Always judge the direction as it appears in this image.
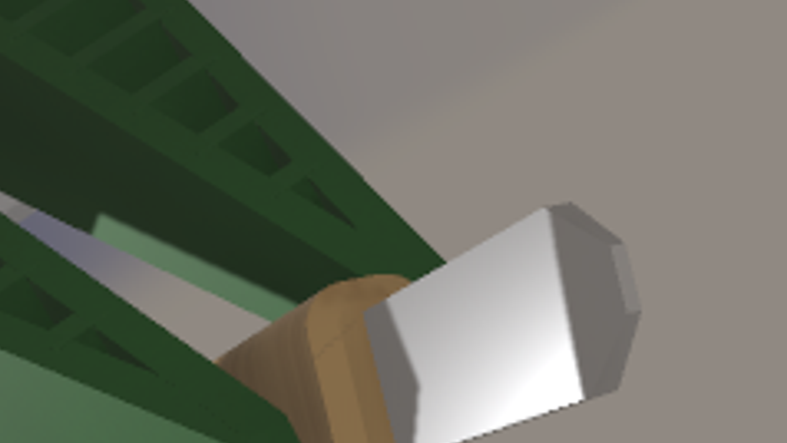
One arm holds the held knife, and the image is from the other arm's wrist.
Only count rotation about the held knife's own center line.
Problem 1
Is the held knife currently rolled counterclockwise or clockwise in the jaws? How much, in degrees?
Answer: Clockwise, 23°
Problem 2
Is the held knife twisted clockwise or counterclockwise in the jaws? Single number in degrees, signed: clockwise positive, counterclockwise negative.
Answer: 23
